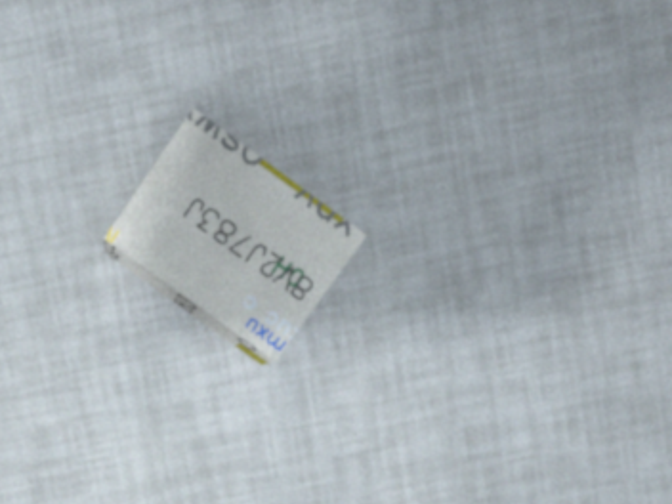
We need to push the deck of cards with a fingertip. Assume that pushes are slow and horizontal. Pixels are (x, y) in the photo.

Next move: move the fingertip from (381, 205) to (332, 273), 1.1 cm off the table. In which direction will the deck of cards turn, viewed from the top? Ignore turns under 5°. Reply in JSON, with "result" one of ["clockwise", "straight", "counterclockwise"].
{"result": "clockwise"}
